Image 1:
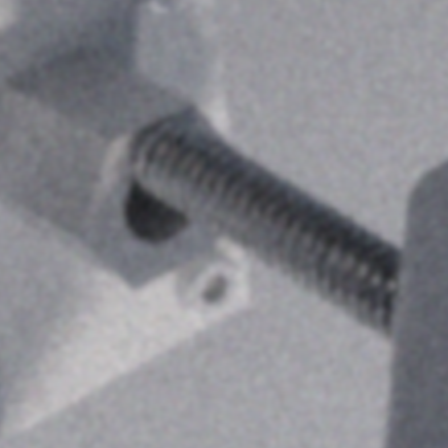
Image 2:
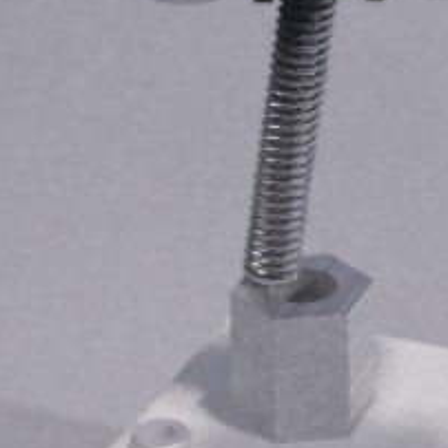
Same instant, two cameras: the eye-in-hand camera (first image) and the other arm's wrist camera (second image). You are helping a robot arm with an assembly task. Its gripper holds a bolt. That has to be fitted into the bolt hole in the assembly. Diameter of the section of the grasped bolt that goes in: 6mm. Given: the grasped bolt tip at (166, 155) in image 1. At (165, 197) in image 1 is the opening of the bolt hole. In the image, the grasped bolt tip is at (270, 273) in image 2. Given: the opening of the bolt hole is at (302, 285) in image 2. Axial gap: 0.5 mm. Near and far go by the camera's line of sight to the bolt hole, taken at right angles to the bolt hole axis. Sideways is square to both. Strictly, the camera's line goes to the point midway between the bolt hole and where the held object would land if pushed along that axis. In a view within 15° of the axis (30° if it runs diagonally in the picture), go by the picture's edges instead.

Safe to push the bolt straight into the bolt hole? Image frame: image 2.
No. Swing the bolt's rear end 8° to the left, pivoting on its tip. Move the bolt 3 mm to the right and 2 mm nearer to the camera. Then slide it straight in.
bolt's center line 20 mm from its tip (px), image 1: (368, 277)
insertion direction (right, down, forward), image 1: [-0.74, -0.34, 0.58]
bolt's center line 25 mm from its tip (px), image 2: (301, 47)
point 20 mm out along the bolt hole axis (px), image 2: (300, 103)
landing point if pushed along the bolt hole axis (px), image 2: (270, 277)
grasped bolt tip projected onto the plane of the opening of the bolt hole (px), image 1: (161, 152)

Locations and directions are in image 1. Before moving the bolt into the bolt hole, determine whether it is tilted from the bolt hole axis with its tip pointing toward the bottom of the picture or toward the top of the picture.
up

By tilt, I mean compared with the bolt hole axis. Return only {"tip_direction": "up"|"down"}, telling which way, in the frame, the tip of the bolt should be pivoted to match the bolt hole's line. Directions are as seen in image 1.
{"tip_direction": "down"}

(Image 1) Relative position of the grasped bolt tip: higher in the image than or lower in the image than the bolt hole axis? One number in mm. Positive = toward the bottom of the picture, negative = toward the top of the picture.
-3

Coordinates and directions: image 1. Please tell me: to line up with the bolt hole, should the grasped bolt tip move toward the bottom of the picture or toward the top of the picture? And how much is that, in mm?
down, 3 mm
